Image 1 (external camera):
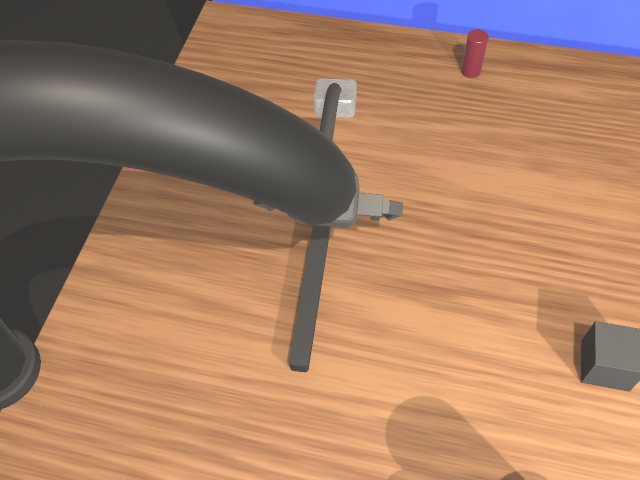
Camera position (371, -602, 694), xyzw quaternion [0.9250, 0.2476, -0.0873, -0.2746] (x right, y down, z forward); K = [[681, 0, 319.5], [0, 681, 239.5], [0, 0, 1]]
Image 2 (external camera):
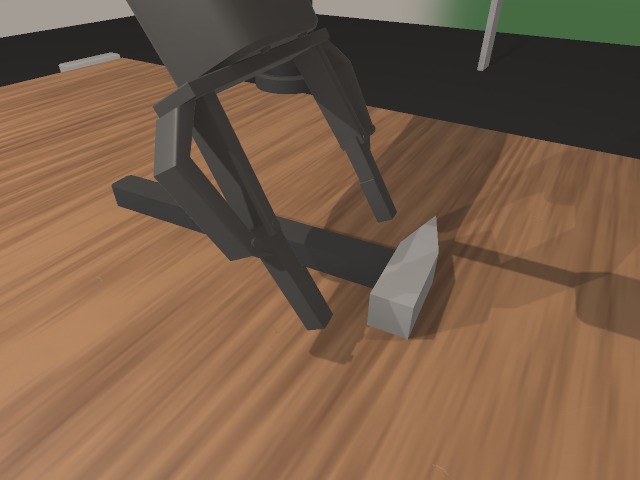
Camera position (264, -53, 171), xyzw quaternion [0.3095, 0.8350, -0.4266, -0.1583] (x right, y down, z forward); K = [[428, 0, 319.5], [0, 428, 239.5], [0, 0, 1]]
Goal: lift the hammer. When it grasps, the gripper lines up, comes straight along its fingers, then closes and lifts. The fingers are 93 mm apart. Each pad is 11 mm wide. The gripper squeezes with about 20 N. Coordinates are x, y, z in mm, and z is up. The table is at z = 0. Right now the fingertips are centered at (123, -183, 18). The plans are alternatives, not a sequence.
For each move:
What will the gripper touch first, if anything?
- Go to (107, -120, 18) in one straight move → The hammer
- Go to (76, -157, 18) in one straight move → The hammer
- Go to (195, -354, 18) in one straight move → Nothing
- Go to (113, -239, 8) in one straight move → Nothing
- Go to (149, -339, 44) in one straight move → Nothing
